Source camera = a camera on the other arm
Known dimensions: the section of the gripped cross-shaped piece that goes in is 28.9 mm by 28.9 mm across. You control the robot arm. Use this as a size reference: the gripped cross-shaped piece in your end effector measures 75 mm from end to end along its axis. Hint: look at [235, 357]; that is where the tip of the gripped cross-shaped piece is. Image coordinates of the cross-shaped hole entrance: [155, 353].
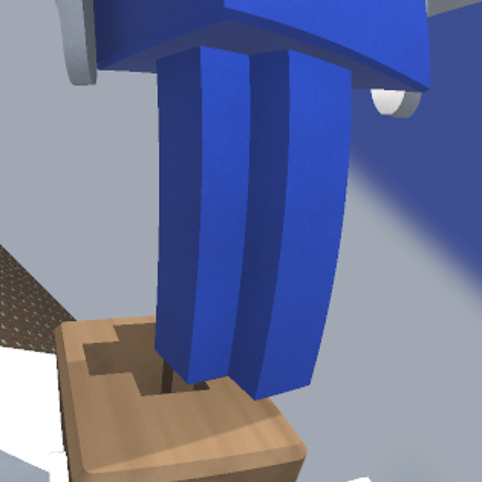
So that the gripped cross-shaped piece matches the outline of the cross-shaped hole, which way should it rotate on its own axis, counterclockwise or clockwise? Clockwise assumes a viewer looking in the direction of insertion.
Clockwise
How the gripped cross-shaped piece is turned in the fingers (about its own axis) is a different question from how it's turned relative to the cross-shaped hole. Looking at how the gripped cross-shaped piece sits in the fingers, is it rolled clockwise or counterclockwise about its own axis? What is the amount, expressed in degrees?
Counterclockwise, 26°
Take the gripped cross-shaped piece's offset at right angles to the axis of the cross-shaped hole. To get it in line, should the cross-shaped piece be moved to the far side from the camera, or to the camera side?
To the far side from the camera, 4.1 mm.
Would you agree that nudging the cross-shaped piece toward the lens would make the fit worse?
Yes
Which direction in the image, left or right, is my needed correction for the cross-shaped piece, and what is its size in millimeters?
Left, 15.9 mm
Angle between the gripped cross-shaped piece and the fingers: 0°
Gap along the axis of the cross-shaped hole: 0.35 cm
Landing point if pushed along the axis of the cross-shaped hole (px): [232, 372]
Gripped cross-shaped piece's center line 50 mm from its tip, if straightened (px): [256, 78]
